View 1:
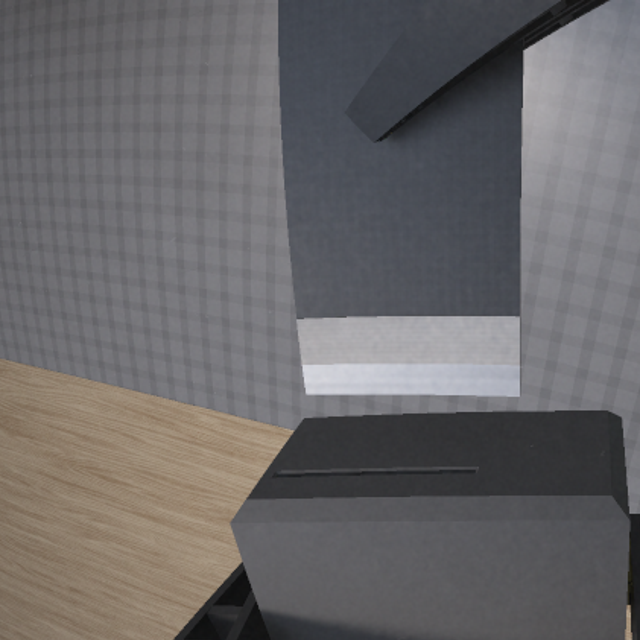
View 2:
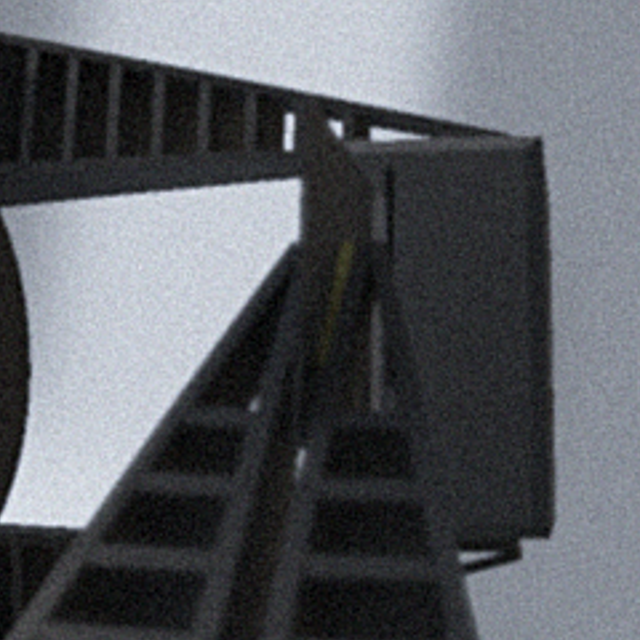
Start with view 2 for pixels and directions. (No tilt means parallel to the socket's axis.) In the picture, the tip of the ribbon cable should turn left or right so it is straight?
right

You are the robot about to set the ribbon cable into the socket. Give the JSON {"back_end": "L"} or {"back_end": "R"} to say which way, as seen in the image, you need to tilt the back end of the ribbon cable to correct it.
{"back_end": "L"}

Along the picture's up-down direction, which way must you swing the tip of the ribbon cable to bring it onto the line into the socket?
Downward

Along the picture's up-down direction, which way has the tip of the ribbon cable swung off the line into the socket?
Upward

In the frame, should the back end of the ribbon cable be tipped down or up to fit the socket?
up

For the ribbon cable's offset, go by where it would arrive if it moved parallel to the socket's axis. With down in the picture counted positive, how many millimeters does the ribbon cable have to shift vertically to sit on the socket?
-6.6 mm
